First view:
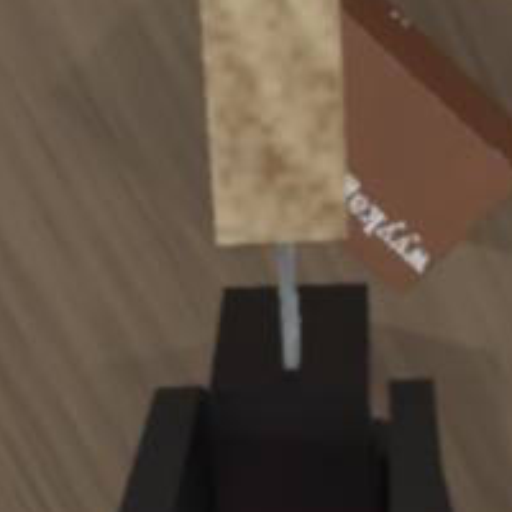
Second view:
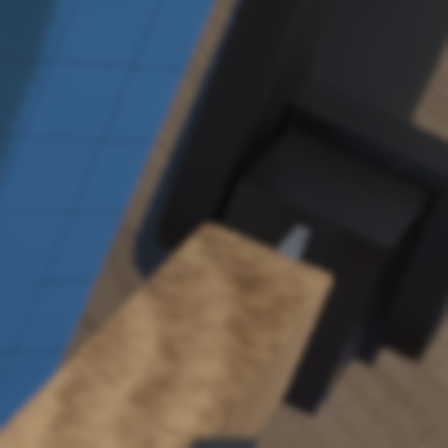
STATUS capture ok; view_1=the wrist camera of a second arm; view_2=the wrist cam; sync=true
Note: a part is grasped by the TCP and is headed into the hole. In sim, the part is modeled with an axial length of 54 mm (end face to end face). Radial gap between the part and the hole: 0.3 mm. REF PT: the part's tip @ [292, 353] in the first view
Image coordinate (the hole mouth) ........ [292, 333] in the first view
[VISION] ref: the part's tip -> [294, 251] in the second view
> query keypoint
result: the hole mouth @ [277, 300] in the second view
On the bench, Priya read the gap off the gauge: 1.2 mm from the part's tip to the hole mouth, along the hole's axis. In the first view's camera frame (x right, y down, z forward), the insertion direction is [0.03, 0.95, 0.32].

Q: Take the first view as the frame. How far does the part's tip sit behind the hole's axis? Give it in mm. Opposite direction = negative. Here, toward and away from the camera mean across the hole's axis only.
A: -5.0
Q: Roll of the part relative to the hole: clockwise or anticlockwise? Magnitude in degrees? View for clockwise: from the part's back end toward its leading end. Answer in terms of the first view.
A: anticlockwise, 1 deg
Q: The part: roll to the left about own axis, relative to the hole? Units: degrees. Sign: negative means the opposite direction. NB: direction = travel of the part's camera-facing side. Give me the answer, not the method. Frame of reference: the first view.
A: -1
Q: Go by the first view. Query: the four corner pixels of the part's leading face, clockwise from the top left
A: [286, 339], [298, 338], [297, 368], [285, 369]
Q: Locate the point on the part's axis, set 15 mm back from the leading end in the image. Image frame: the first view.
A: [282, 186]
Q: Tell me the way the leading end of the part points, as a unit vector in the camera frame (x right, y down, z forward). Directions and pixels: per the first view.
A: [0.03, 0.95, 0.32]
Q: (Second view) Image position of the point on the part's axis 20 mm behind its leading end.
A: [212, 348]
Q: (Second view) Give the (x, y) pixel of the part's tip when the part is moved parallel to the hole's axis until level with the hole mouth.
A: [298, 246]
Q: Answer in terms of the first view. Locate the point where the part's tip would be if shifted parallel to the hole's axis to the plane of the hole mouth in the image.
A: [292, 366]
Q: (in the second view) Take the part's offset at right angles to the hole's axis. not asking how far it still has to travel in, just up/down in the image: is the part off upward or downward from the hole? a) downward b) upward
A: b
